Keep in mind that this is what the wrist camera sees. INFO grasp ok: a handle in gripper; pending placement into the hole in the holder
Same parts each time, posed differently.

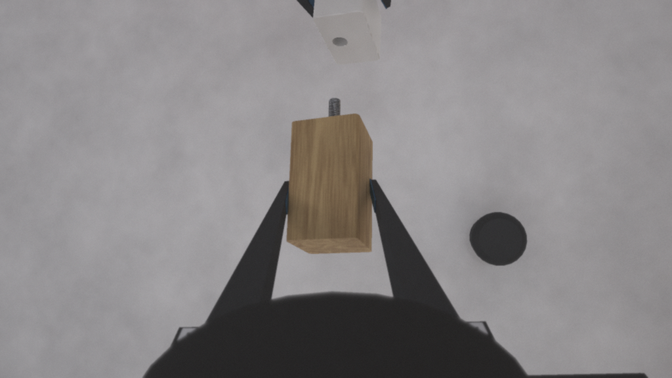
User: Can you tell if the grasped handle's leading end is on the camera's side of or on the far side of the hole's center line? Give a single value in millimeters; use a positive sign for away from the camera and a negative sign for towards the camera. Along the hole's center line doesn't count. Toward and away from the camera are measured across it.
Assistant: +11

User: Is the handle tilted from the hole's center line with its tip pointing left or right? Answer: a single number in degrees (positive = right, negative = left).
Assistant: -2.3

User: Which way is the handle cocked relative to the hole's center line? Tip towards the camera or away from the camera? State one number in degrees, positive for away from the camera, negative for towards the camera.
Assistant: +3.8

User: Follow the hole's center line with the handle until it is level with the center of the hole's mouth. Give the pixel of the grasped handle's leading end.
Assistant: (338, 54)

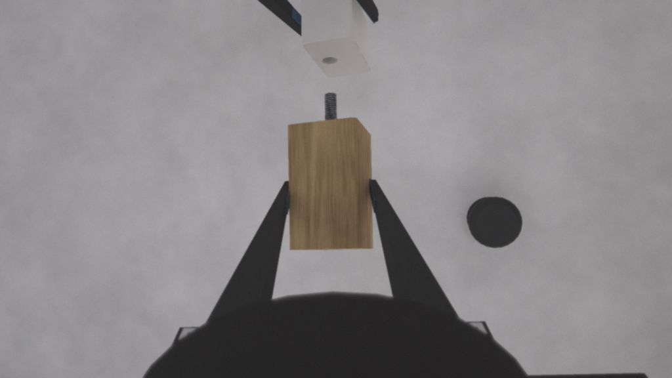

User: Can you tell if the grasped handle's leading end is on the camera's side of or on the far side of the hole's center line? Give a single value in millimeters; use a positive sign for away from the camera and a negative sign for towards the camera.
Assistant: 0

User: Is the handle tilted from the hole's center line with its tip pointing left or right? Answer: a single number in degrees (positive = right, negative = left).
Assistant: 0.0

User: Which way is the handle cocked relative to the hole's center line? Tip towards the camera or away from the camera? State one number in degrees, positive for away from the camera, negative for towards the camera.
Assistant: 0.0

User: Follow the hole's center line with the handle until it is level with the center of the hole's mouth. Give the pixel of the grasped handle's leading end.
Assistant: (329, 60)

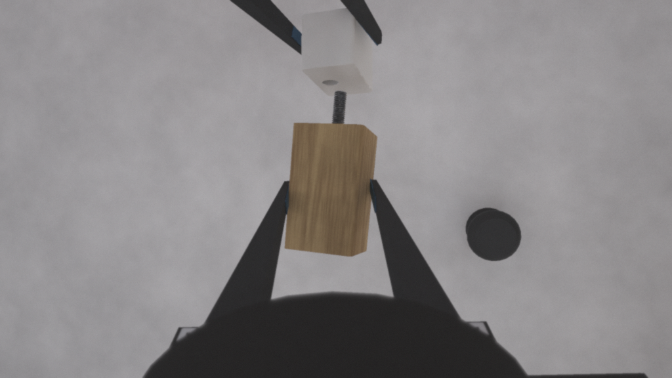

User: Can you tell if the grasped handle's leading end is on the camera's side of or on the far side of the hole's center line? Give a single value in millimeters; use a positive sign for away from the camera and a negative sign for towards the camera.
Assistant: -1

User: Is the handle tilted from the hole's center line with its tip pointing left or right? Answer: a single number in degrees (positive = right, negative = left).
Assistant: +4.5

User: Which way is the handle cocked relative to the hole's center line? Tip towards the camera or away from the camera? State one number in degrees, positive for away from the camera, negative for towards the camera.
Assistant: -3.5

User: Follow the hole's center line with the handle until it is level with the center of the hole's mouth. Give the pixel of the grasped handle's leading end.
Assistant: (340, 82)
